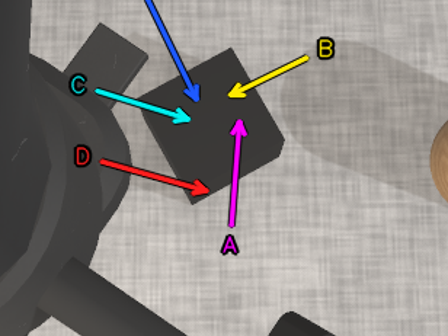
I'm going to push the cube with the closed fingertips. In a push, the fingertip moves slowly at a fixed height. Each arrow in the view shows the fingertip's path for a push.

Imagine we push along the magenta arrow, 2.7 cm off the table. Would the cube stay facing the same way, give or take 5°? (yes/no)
no
